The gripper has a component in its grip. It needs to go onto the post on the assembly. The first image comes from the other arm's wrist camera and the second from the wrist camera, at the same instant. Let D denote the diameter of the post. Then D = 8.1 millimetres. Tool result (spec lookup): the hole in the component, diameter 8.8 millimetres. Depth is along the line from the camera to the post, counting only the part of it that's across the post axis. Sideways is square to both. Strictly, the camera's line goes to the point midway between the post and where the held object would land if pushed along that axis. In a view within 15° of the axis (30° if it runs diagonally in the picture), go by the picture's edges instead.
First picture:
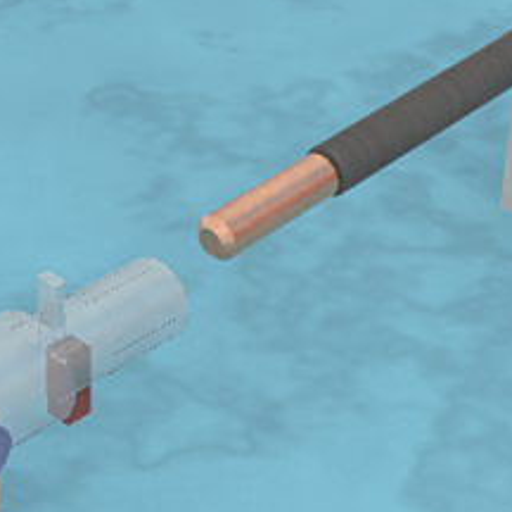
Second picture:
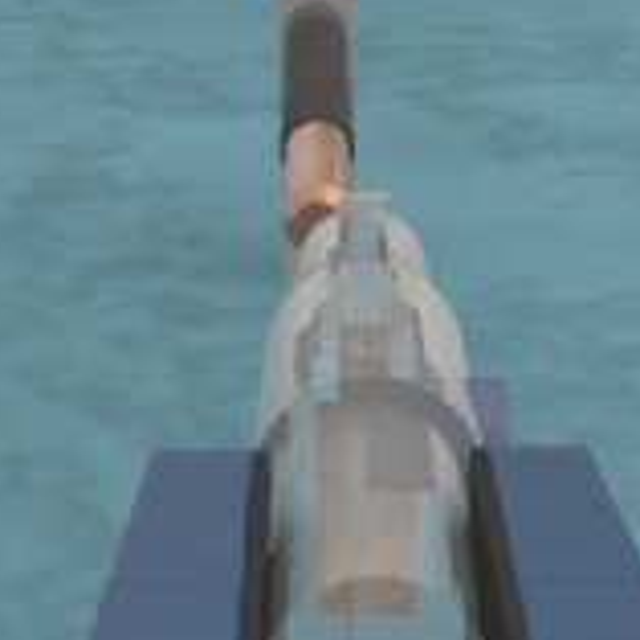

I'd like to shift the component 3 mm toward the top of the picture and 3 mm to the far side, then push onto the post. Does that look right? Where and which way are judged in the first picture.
Not yet. Tilt the component's rear end 2° toward the bottom of the picture, pivoting on its leading end. Then make that move, and slide it straight on.
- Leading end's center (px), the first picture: [159, 296]
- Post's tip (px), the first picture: [210, 242]
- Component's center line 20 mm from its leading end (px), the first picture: [62, 349]
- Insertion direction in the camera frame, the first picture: [0.58, -0.42, 0.70]
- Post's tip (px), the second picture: [318, 223]
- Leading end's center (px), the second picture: [361, 271]
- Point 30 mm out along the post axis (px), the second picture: [319, 321]
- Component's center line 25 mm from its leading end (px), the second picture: [364, 354]
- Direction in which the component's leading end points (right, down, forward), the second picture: [0.03, -0.40, 0.91]
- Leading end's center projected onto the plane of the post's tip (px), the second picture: [357, 221]
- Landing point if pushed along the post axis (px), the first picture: [230, 252]

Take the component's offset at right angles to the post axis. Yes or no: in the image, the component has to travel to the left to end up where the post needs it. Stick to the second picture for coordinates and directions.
Yes

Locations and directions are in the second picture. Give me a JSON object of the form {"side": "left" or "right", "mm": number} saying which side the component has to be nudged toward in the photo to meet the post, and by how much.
{"side": "left", "mm": 4}
